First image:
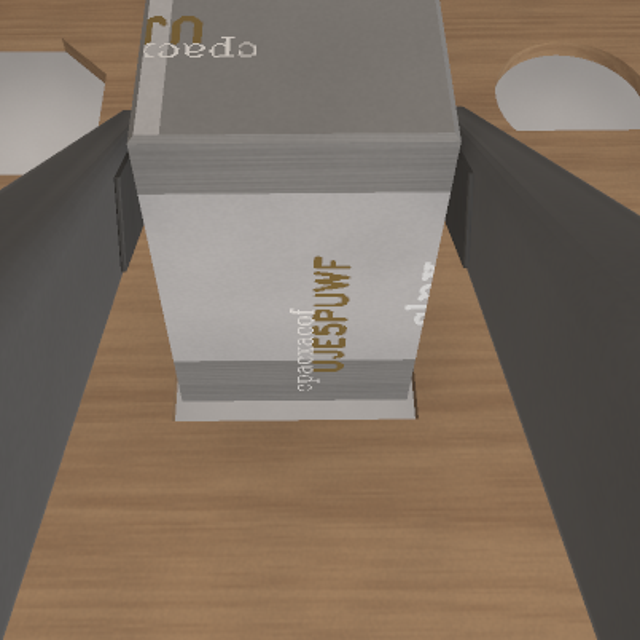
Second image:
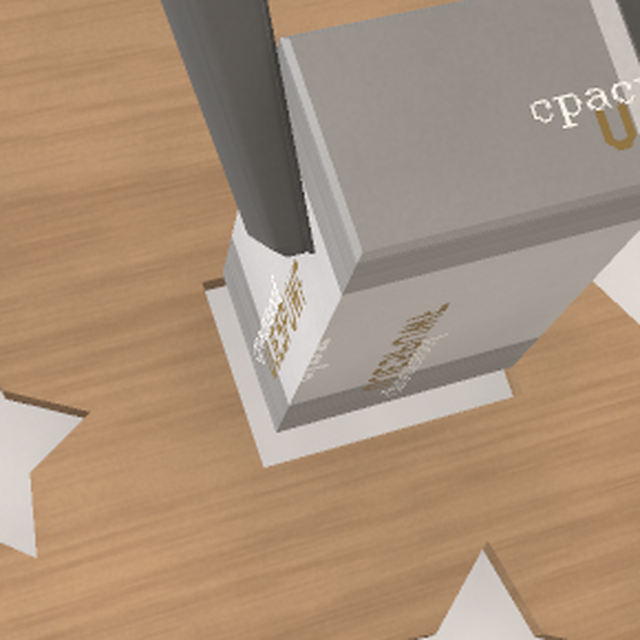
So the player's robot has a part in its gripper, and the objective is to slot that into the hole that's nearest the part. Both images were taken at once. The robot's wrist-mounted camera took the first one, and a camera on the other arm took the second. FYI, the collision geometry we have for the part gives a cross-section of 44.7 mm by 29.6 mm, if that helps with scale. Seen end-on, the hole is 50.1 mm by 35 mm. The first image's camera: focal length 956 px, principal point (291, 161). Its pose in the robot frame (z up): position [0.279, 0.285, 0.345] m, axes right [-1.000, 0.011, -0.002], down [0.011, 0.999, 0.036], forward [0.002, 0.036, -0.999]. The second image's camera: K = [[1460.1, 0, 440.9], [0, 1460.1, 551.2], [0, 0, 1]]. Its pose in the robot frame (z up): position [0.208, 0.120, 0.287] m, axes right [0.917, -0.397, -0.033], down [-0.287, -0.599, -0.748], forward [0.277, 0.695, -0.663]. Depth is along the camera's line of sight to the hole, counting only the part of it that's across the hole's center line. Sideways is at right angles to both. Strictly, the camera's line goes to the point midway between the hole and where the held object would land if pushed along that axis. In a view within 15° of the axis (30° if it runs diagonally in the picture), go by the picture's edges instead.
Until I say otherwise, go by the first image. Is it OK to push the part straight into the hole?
Yes. It's lined up and straight, so guide it straight in.
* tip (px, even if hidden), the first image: (294, 335)
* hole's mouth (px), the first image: (294, 342)
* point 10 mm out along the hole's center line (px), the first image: (294, 319)
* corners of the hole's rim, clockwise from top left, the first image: (182, 273), (404, 271), (418, 418), (171, 421)
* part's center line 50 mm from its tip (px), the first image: (293, 192)
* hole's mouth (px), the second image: (365, 339)
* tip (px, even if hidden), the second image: (369, 322)
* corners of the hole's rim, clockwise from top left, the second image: (202, 282), (461, 219), (522, 394), (263, 467)
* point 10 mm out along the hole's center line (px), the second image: (376, 321)
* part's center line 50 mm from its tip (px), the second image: (432, 209)
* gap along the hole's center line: 5.4 mm
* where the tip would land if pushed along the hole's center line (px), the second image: (363, 332)
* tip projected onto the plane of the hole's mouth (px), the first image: (294, 348)
